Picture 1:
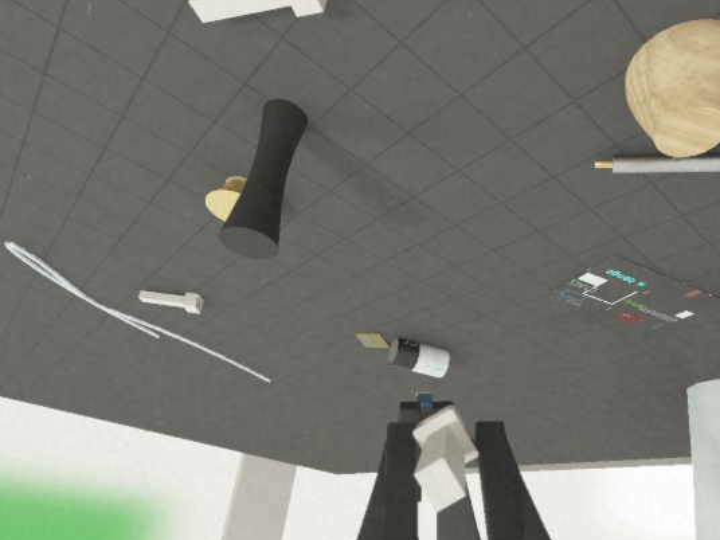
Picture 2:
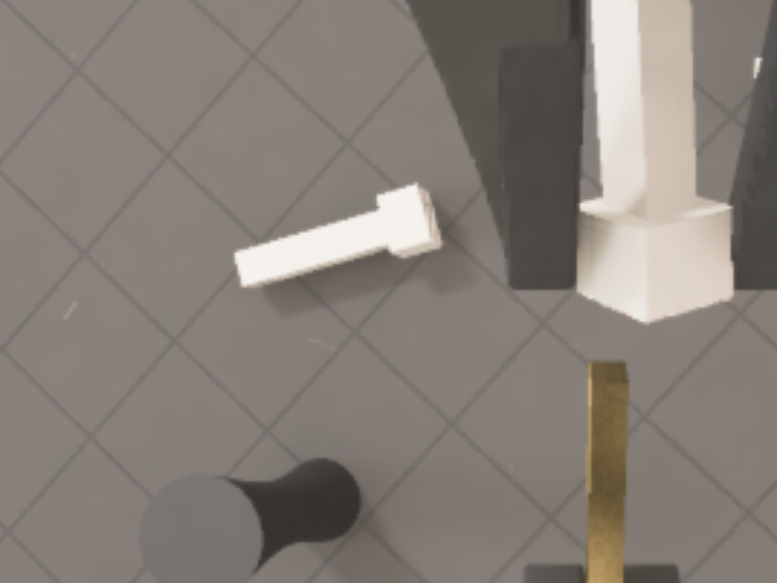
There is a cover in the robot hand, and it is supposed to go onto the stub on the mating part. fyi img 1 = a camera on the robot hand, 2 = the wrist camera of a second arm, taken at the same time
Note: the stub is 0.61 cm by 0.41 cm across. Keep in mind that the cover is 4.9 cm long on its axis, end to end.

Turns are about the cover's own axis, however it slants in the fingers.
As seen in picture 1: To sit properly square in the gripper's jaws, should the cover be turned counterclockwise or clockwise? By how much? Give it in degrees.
31 deg clockwise
